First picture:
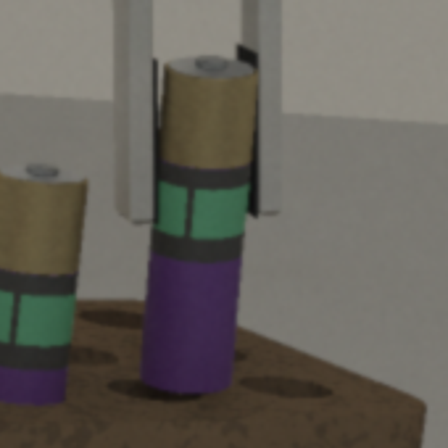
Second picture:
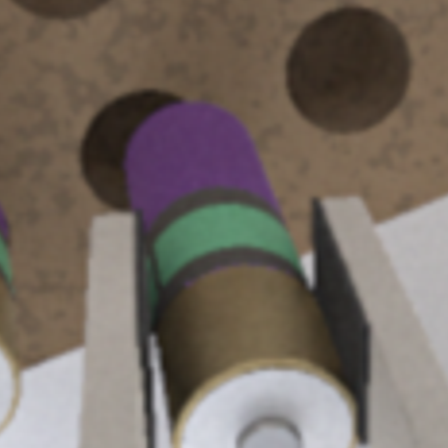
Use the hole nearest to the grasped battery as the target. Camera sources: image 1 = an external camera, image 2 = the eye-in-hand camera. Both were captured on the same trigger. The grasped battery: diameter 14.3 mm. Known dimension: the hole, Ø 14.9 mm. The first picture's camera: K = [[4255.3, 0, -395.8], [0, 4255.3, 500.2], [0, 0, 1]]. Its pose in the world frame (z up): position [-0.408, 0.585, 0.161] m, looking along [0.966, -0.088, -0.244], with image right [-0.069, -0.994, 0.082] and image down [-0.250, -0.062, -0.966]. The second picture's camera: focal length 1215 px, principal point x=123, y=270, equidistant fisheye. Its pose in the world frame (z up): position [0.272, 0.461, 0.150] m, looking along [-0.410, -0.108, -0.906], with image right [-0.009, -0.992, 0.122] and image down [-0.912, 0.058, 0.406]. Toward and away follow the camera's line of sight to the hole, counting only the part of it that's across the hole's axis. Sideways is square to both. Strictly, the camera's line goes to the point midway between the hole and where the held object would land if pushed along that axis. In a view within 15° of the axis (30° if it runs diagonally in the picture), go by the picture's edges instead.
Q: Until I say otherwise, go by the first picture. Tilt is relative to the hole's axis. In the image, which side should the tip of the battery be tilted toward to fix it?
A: Left

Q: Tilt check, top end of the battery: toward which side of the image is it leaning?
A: Left

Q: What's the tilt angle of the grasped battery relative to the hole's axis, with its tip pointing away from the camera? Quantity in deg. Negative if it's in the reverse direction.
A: 6.0

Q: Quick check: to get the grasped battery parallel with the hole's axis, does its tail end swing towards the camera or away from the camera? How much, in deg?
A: away, 6.0°
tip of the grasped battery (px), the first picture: x=185, y=381
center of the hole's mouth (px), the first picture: x=154, y=390
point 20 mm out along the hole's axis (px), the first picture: x=168, y=264
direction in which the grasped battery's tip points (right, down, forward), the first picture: [-0.03, 0.94, 0.34]
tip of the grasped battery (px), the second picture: x=190, y=161
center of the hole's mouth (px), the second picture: x=146, y=154
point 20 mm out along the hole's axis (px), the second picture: x=175, y=220
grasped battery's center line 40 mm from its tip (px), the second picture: x=247, y=366
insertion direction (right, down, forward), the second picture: [-0.12, -0.41, 0.91]
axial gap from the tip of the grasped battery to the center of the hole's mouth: 1.9 mm
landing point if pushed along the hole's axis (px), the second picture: x=187, y=155
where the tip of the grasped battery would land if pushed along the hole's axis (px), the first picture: x=183, y=393

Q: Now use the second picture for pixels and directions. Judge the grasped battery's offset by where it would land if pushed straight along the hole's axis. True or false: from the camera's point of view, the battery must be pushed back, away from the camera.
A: False

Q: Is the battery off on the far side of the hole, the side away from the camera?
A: Yes
